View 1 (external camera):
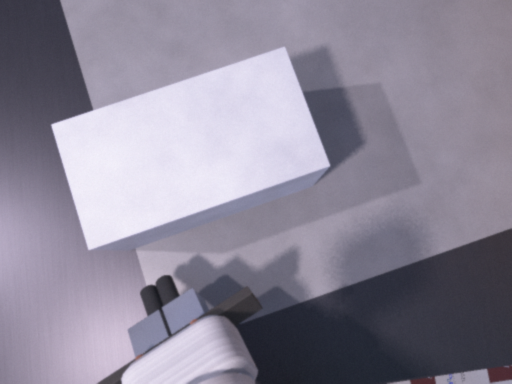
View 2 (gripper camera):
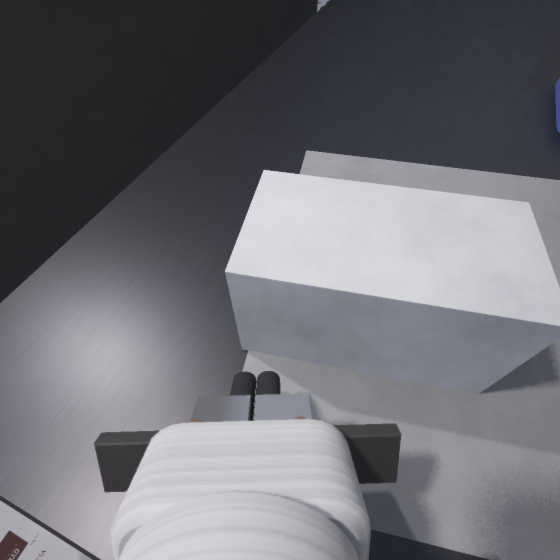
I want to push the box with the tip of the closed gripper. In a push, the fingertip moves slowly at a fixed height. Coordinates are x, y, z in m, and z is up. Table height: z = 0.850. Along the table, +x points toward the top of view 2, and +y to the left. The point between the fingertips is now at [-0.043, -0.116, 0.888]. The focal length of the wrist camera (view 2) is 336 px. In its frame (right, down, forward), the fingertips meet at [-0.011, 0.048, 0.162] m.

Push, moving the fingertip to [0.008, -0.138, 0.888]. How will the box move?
It slides, and turns clockwise by about 15° (seen from above).

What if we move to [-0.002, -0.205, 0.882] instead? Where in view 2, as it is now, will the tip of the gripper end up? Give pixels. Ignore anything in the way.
[416, 312]
